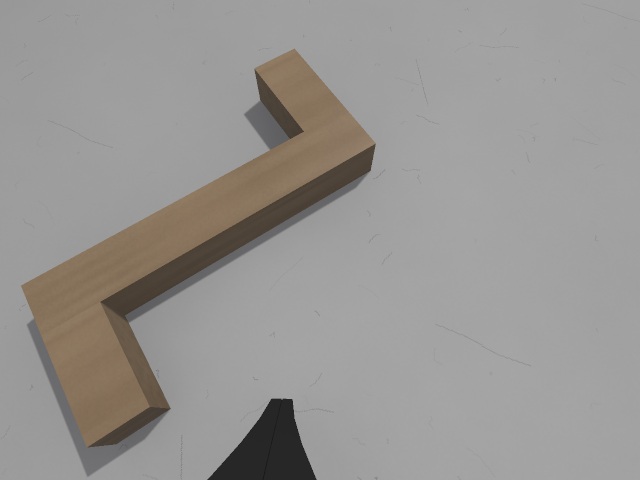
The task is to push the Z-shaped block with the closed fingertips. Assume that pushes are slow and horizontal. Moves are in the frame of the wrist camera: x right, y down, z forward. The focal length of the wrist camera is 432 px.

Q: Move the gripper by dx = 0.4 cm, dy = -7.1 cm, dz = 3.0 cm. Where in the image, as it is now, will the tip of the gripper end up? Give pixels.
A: (302, 164)

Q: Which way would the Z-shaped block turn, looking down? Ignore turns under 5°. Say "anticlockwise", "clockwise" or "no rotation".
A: anticlockwise

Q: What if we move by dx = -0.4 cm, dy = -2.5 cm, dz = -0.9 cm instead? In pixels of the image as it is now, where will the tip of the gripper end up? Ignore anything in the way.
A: (262, 331)
